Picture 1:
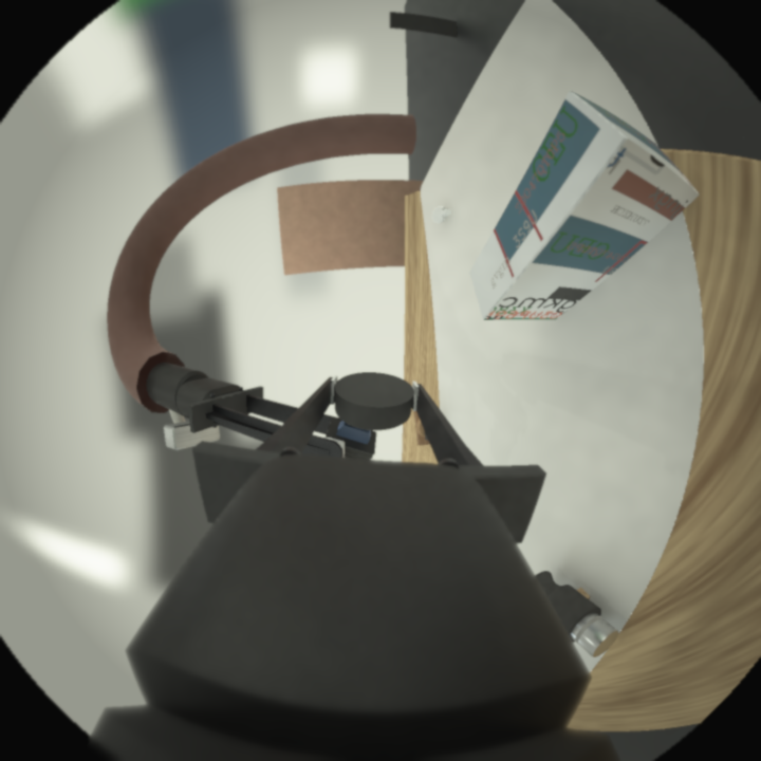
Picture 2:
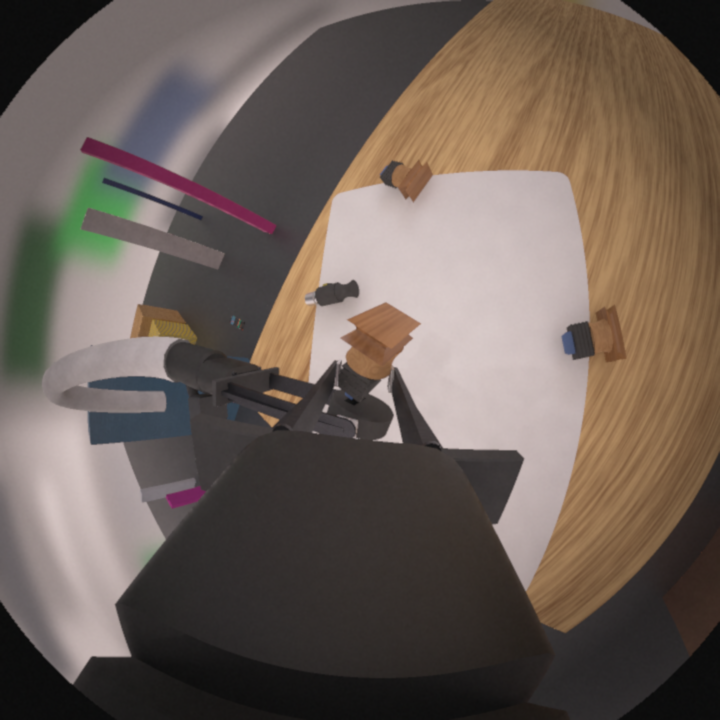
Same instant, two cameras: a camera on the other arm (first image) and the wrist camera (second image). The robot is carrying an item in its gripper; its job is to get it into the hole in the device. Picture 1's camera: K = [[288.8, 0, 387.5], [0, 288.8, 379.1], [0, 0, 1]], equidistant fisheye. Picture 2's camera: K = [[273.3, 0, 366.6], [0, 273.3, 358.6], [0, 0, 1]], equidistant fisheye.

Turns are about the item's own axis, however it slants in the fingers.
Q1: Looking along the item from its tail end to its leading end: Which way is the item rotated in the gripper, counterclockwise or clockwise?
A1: Clockwise
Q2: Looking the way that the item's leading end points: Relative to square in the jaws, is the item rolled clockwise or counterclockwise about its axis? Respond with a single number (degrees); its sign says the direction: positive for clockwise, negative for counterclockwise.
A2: +26
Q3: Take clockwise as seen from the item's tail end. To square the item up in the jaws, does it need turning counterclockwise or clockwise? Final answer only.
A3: Counterclockwise
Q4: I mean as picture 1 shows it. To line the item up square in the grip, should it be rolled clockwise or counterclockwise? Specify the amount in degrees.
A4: Clockwise, 26°
